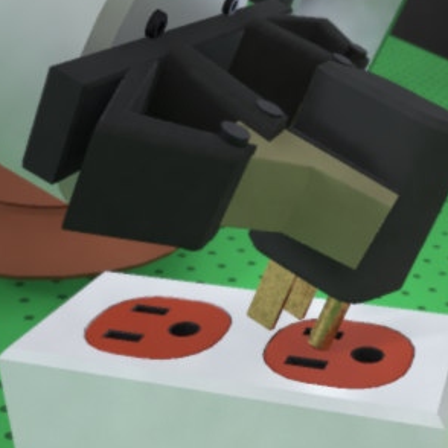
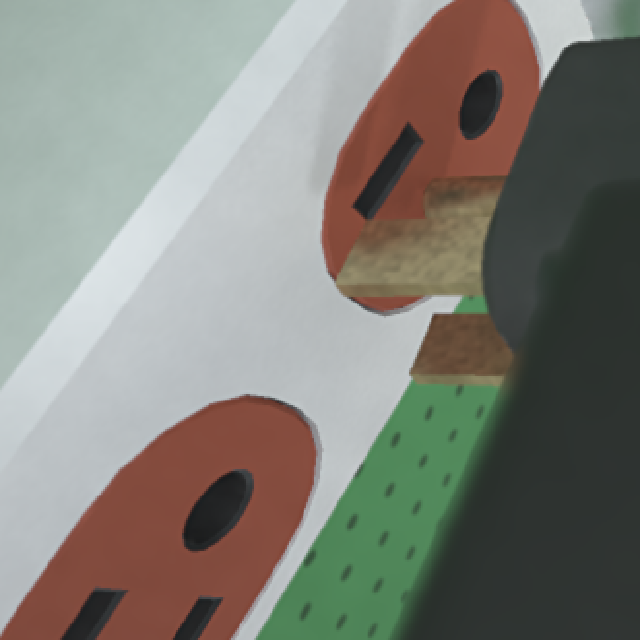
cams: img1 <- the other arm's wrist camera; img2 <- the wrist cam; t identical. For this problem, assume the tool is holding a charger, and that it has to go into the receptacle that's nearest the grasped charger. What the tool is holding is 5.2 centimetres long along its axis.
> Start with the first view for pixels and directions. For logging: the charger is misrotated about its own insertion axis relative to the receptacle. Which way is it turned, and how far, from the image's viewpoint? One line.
clockwise 15 degrees
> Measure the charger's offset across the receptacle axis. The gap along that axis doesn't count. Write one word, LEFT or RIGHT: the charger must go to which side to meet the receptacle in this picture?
RIGHT
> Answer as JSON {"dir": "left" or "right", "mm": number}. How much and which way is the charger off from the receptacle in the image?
{"dir": "left", "mm": 9.1}
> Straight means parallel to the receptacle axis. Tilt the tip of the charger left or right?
Right
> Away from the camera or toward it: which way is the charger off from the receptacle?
away
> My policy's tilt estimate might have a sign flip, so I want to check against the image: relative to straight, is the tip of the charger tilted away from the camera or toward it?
The tip is tilted toward the camera.
